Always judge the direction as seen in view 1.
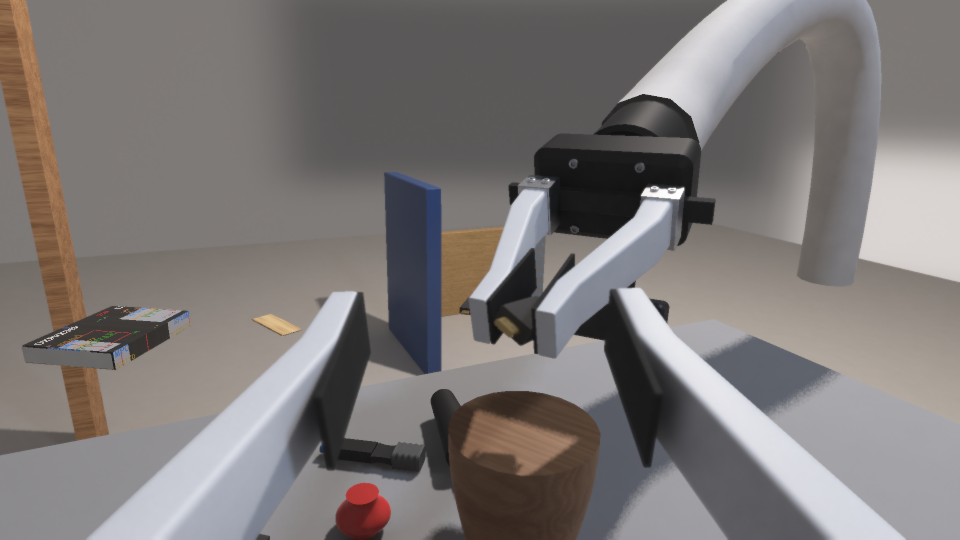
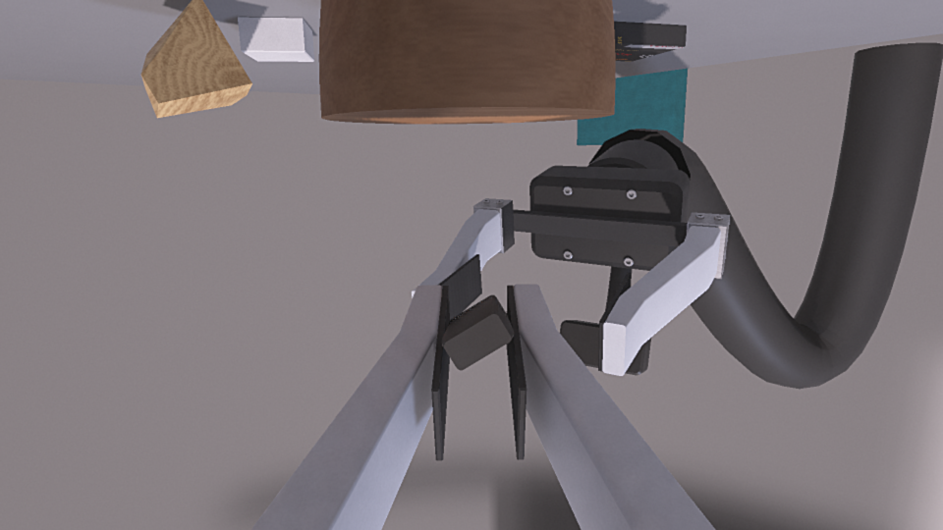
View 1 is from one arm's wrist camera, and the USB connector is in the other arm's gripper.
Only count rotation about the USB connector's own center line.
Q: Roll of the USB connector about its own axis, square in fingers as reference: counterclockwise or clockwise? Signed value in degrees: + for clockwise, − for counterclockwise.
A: 30
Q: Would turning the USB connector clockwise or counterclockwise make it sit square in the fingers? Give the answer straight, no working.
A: counterclockwise
